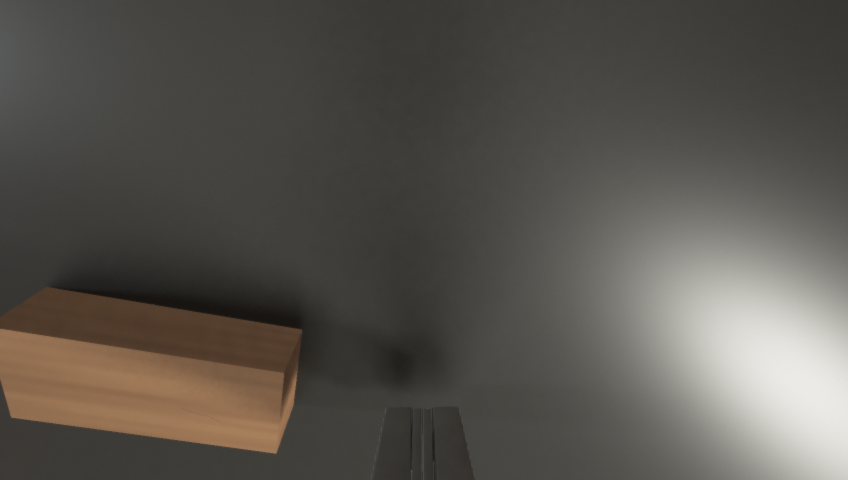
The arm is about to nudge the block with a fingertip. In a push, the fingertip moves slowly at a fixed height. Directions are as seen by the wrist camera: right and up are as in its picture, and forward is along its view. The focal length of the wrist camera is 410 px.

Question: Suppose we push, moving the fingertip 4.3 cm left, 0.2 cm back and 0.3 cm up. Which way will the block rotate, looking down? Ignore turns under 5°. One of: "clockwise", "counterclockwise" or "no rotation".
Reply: clockwise

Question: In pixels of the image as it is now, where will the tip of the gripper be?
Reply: (254, 416)

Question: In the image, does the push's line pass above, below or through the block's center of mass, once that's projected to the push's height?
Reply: Below it

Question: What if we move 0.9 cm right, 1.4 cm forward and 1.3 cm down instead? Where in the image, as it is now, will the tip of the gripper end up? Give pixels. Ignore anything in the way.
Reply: (451, 447)

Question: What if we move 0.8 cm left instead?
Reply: (390, 424)

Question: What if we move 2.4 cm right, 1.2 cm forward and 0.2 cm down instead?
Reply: (504, 412)
